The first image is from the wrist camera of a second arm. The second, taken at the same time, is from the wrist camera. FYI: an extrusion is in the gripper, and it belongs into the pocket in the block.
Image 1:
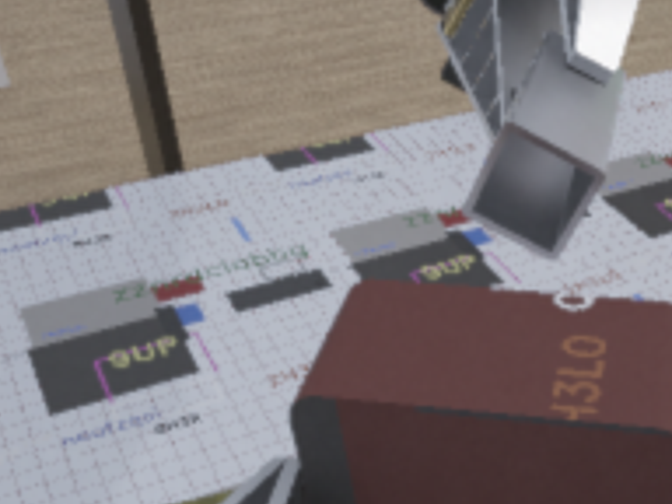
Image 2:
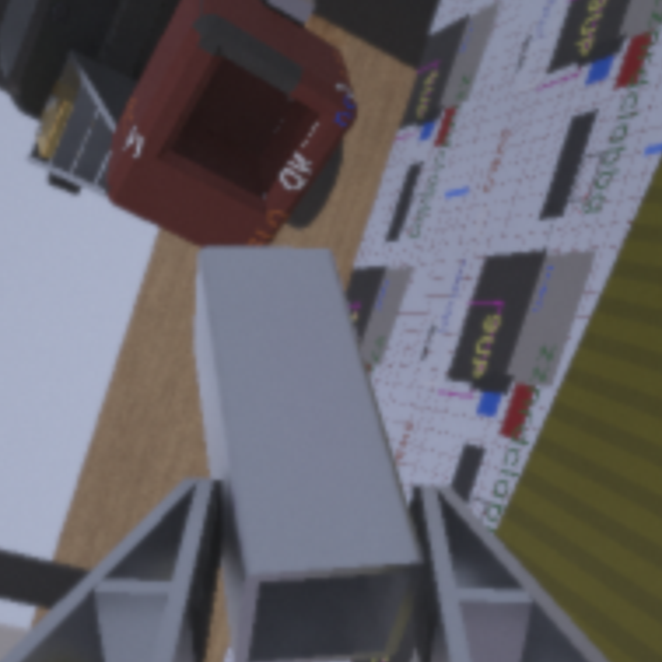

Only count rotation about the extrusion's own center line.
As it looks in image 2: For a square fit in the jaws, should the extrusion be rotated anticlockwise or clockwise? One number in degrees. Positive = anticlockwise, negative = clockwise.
+7
